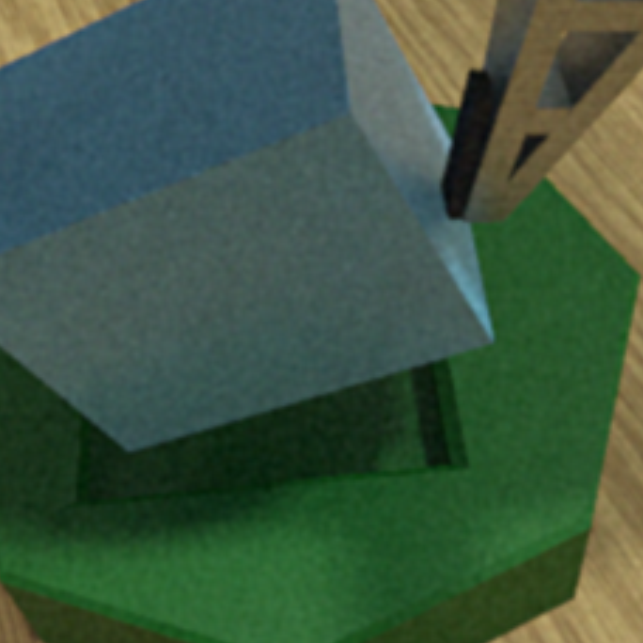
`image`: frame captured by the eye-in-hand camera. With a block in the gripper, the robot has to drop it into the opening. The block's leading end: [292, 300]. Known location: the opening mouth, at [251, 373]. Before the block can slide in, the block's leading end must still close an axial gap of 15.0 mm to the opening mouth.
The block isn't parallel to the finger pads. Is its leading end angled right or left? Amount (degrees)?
30 deg right
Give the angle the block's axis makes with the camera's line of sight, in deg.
43
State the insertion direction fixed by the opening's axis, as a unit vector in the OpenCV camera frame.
[0.17, 0.61, 0.77]
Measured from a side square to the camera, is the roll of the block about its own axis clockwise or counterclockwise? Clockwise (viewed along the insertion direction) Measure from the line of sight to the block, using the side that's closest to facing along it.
Clockwise
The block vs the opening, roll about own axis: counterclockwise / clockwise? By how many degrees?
1 deg clockwise
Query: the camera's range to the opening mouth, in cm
16.0 cm
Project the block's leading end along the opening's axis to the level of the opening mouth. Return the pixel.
[303, 365]
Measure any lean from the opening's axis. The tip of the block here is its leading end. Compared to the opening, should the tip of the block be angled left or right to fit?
Left.
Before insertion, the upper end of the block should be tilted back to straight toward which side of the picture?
Right
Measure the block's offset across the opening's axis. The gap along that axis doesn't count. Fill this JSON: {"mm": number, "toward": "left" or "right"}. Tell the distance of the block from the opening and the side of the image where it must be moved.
{"mm": 7.3, "toward": "left"}
